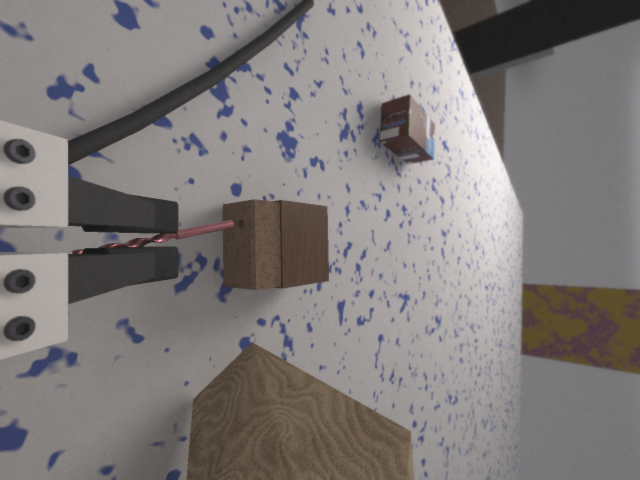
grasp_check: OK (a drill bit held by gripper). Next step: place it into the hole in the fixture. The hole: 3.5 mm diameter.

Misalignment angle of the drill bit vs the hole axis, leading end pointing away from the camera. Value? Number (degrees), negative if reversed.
1.3
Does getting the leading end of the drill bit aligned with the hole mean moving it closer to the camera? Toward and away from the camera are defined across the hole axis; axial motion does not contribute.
No
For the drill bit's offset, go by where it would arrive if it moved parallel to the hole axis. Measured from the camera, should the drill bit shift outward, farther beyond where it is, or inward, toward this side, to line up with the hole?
Outward
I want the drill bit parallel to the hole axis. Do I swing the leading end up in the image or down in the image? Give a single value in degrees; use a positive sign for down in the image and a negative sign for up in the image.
11.8
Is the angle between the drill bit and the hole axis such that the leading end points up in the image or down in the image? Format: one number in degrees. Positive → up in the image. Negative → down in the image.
11.8
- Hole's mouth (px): (240, 224)
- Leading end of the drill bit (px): (231, 223)
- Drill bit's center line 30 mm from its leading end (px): (152, 240)
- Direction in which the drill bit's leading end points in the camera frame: [0.61, -0.21, 0.77]
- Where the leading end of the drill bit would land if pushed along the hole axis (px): (249, 224)
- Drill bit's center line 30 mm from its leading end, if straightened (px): (149, 220)
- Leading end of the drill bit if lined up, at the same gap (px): (222, 223)
